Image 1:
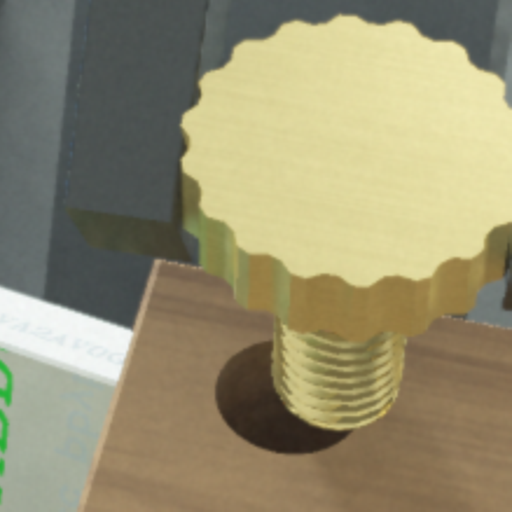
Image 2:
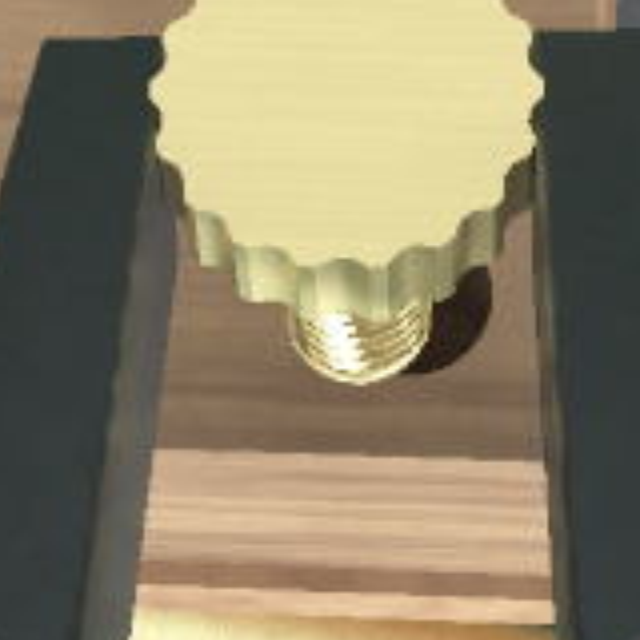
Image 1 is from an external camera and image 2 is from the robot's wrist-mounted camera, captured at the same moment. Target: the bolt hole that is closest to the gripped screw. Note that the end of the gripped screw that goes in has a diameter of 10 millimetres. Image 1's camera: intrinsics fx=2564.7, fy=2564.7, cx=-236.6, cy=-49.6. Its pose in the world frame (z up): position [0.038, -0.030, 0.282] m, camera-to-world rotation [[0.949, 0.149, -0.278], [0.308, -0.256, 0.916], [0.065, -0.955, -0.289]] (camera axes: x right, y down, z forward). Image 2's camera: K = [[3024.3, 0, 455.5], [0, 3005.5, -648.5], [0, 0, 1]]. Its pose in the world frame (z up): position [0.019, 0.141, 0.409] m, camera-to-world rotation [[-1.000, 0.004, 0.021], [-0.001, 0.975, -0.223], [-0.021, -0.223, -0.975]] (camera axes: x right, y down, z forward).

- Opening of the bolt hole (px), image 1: [288, 395]
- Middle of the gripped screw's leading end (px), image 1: [336, 379]
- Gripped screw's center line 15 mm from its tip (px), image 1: [344, 266]
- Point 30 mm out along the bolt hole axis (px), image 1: [307, 126]
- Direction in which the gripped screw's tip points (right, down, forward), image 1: [0.12, 0.68, 0.73]
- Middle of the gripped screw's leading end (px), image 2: [359, 318]
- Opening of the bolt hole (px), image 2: [409, 293]
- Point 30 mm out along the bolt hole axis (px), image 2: [401, 105]
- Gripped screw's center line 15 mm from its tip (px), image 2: [353, 207]
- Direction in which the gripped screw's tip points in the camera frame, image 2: [0.00, 0.70, 0.71]
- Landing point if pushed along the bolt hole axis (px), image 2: [359, 321]
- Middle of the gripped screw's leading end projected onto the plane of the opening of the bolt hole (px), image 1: [335, 384]
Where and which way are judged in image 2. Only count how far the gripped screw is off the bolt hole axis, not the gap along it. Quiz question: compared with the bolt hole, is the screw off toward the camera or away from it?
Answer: Toward it
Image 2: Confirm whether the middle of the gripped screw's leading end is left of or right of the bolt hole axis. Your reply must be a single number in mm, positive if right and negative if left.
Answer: -3.5
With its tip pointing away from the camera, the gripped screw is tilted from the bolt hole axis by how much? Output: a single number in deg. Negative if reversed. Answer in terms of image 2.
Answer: -6
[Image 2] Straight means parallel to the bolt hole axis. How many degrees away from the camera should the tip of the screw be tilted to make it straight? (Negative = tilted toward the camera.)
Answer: 6°
